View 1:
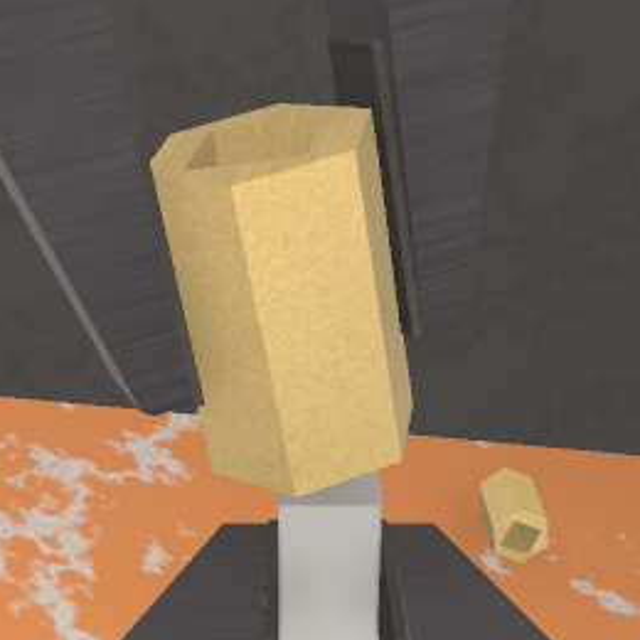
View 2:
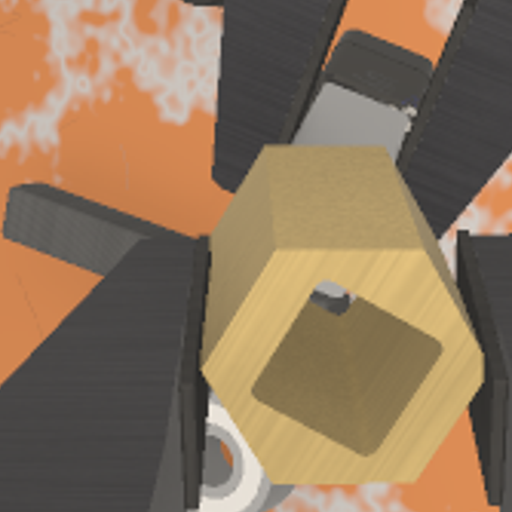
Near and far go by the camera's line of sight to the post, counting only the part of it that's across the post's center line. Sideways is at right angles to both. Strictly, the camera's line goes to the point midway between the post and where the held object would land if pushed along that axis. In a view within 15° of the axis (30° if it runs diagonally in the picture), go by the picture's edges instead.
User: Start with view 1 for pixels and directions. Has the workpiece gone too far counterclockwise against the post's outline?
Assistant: No
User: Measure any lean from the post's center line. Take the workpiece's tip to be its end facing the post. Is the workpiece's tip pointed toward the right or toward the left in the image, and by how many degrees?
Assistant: Toward the right, 10°
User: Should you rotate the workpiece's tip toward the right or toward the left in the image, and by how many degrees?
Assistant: Toward the left, 10°
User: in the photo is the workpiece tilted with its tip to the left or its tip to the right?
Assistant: right
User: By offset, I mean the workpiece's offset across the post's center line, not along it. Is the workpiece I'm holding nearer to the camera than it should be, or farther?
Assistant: It's nearer than it should be.
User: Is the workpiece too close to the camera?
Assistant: Yes.
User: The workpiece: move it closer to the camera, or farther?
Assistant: Farther
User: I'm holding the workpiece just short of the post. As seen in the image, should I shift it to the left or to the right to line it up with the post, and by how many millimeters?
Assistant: To the right, 1.7 mm
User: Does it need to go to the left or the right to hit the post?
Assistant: right
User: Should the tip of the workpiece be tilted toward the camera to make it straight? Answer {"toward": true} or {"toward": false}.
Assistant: {"toward": true}
